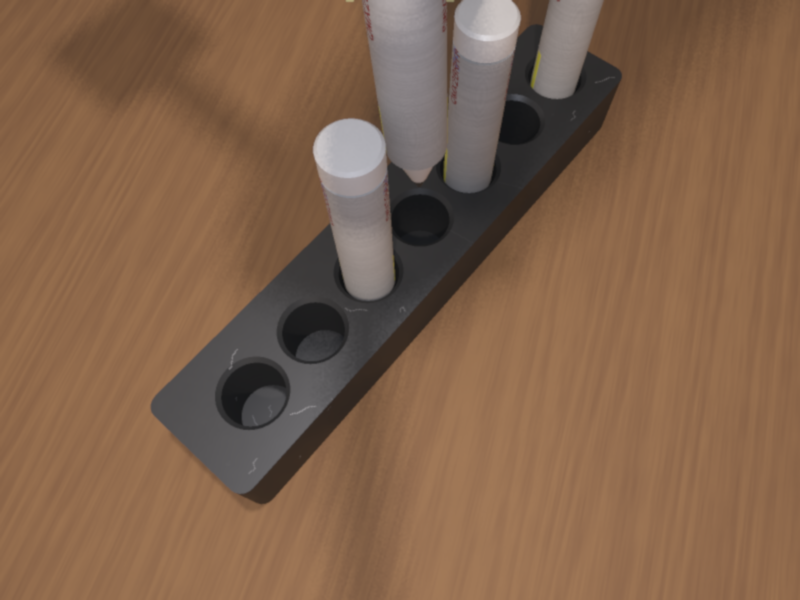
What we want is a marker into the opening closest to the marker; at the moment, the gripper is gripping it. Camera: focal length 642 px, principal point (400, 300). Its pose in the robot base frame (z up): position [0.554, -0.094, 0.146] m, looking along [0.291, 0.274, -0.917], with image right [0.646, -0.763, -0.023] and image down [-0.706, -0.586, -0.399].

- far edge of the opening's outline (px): (420, 191)

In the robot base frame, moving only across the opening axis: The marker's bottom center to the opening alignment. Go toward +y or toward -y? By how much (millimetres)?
+y, 2 mm
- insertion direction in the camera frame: [0.02, 0.40, 0.92]

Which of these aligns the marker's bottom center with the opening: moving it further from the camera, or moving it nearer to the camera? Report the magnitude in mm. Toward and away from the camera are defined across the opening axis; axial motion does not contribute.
further, 4 mm

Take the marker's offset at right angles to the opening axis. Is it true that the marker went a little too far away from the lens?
No

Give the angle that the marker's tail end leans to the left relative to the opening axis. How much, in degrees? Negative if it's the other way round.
3

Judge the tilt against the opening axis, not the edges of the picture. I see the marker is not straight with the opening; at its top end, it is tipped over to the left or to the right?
It is tipped to the left.

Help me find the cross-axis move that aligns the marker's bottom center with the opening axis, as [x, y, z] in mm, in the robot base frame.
[3.5, 2.2, 0.0]
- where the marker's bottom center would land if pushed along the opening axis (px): (418, 226)
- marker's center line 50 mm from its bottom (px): (411, 84)
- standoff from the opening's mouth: 28 mm

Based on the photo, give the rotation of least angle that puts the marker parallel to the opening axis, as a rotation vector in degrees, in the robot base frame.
[0, 4, 0]
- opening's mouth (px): (420, 216)

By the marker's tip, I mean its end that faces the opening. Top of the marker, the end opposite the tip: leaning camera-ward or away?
Camera-ward
